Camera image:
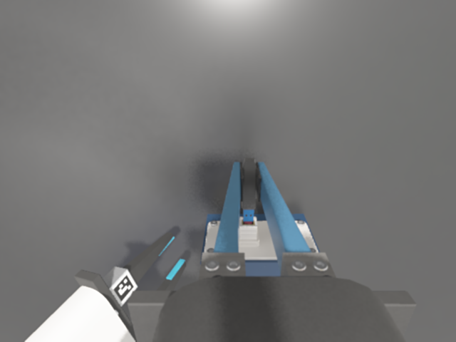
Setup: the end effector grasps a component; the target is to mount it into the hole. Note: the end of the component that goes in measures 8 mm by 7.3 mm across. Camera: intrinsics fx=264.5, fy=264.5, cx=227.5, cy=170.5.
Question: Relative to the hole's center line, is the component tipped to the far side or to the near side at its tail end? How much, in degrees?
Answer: 0°

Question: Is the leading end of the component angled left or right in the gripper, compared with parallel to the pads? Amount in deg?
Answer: 0°

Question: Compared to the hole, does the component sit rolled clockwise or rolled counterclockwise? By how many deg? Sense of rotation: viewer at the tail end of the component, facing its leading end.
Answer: Unclear from this view: probably between 15° clockwise and 24° counterclockwise. A closer look or another angle would help.

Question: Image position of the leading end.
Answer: (248, 218)

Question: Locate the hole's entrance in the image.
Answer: (248, 221)

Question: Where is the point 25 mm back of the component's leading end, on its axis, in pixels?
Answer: (248, 191)

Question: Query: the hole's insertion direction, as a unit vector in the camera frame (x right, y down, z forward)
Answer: [0.01, 0.91, 0.42]

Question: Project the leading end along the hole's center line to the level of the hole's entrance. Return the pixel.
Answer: (248, 221)

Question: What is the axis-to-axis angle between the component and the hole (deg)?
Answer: 0
